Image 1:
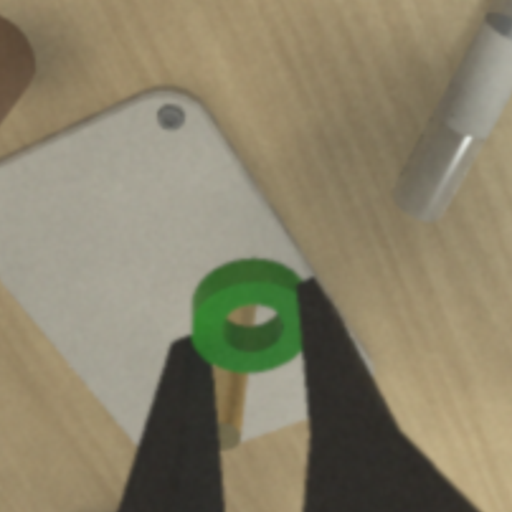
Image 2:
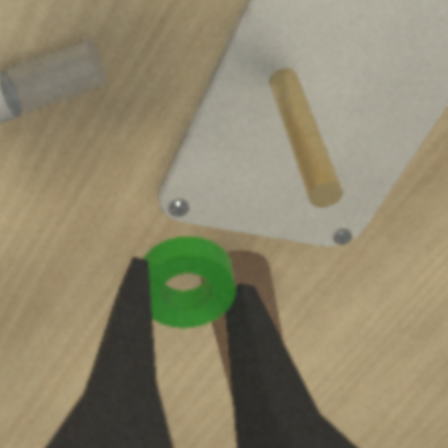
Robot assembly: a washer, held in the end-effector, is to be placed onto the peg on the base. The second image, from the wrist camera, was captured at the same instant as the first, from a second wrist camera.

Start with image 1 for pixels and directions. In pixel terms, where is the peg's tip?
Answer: (221, 436)
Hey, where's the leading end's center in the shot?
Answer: (250, 302)
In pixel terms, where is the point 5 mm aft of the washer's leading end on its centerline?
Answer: (252, 326)
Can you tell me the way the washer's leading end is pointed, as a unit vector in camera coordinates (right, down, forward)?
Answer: [-0.10, -0.49, 0.87]
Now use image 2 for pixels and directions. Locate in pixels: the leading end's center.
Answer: (185, 271)
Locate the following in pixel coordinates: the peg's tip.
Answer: (325, 195)
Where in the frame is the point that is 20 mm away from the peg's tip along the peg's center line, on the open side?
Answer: (357, 281)
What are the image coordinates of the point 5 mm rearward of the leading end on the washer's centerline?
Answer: (186, 290)
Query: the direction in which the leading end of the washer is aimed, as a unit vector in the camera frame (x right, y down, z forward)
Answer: [-0.10, -0.49, 0.87]
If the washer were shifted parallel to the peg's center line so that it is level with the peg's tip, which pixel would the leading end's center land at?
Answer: (184, 266)
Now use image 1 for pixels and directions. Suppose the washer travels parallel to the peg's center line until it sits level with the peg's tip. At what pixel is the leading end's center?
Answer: (251, 296)
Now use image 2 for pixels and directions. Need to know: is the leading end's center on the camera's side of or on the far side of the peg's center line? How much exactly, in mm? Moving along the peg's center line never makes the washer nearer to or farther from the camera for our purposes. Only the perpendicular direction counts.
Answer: 9.0 mm to the far side
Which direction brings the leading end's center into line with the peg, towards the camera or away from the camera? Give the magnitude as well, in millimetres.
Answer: 9.0 mm towards
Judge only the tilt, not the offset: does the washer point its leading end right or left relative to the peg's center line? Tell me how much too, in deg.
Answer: 2 deg right
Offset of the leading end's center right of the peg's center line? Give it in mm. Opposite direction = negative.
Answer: -28.5
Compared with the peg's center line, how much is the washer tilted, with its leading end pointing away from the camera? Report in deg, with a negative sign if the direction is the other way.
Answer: 8
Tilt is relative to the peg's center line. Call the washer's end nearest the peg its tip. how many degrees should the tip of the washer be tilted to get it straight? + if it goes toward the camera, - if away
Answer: +8°
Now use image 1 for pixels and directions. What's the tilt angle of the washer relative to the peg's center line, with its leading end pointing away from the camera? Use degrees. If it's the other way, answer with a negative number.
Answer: -1
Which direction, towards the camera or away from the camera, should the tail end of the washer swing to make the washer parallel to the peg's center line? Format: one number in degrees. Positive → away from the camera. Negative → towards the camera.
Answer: -1
